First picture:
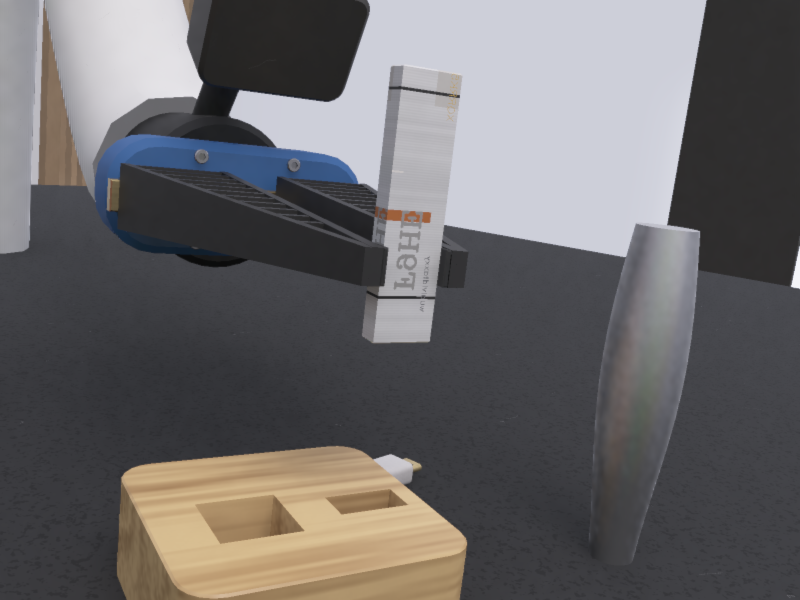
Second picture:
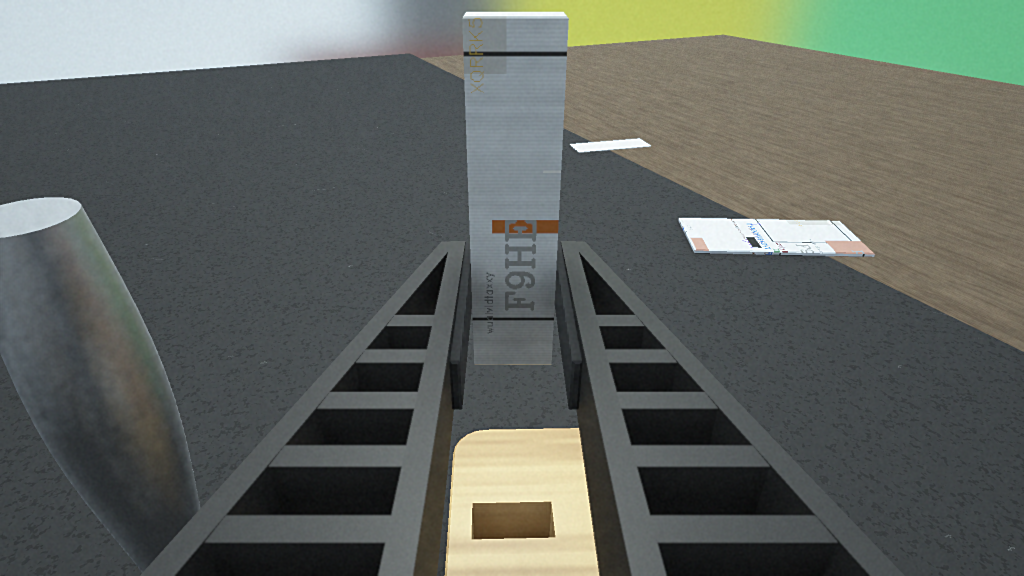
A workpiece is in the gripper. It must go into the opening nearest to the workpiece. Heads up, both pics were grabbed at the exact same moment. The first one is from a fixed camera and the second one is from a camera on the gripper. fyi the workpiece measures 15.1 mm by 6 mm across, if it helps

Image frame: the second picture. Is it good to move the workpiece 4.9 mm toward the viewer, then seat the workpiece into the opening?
Yes. It's already straight, so go ahead.
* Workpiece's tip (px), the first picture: (395, 340)
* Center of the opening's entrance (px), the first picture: (366, 501)
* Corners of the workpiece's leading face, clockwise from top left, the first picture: (361, 337), (417, 336), (429, 342), (373, 343)
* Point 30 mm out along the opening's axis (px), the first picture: (379, 387)
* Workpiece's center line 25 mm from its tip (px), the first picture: (407, 235)
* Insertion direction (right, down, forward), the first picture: [-0.11, 0.98, 0.19]
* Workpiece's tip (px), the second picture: (512, 356)
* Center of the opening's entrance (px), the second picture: (512, 519)
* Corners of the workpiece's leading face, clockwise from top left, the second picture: (475, 347), (549, 347), (551, 365), (474, 365)
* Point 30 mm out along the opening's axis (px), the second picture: (513, 423)
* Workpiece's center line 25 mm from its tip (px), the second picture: (513, 244)
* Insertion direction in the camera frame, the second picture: [0.00, 0.86, 0.51]
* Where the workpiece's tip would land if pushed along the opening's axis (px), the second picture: (511, 502)
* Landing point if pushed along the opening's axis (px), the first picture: (376, 509)
